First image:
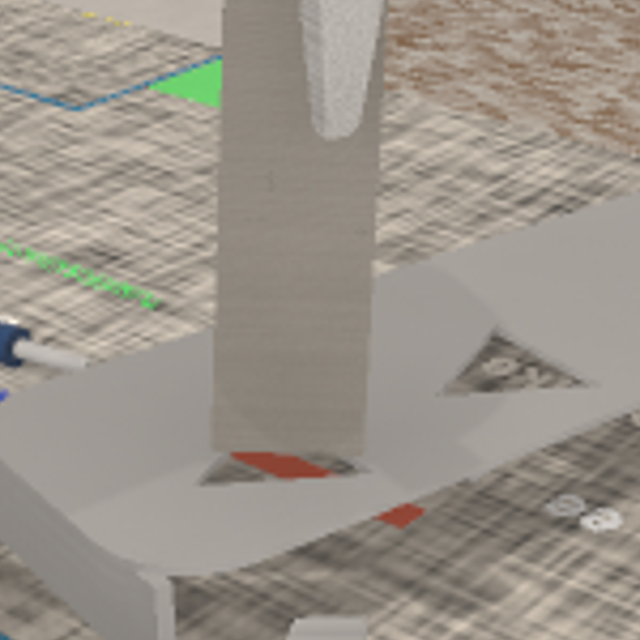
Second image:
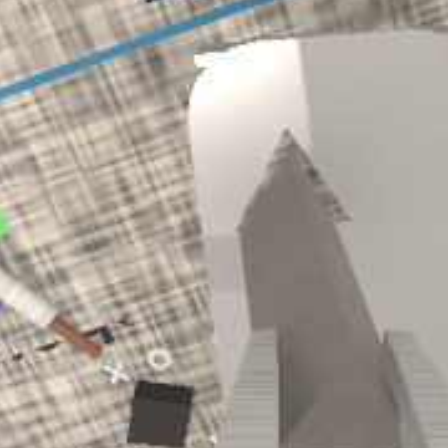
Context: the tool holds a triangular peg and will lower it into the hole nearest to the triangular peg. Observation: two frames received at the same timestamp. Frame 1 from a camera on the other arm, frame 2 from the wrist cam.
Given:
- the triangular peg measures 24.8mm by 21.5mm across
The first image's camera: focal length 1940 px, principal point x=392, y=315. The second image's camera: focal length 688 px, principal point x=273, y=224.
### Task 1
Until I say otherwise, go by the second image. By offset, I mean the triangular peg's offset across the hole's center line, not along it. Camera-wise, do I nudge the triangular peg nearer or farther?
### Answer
nearer
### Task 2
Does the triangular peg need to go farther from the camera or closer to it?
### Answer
Closer to the camera, by 1.1 mm.
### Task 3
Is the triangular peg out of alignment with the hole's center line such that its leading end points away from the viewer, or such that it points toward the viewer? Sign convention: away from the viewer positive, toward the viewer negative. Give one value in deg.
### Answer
-7.5
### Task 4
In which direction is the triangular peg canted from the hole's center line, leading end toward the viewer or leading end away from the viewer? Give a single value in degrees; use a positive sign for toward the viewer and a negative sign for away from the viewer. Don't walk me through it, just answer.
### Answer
7.5
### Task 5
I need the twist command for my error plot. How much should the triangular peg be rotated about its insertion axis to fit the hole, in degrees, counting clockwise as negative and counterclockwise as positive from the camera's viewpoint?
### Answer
4.6°
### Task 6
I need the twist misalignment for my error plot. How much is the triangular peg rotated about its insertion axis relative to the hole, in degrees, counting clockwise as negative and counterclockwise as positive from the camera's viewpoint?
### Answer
-4.6°
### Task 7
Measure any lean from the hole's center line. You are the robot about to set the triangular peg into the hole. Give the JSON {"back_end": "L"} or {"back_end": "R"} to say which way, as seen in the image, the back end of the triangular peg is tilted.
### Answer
{"back_end": "R"}
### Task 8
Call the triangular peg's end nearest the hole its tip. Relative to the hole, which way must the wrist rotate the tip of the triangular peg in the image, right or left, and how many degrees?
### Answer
Right, 2.8 degrees
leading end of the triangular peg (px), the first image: x=287, y=436
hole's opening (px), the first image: x=279, y=453
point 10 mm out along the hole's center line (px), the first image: x=277, y=400
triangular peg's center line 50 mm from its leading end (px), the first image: x=299, y=144
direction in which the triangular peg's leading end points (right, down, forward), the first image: [-0.05, 0.94, 0.32]
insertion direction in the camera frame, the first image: [0.01, 0.90, 0.44]
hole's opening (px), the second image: x=291, y=194
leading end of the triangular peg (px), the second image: x=288, y=203
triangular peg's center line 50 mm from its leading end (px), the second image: x=321, y=323
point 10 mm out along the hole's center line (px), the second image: x=293, y=207
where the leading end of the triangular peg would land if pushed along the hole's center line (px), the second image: x=287, y=199
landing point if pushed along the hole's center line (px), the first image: x=288, y=453
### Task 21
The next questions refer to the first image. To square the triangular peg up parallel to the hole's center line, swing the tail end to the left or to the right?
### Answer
left
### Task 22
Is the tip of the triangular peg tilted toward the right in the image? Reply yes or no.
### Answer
no
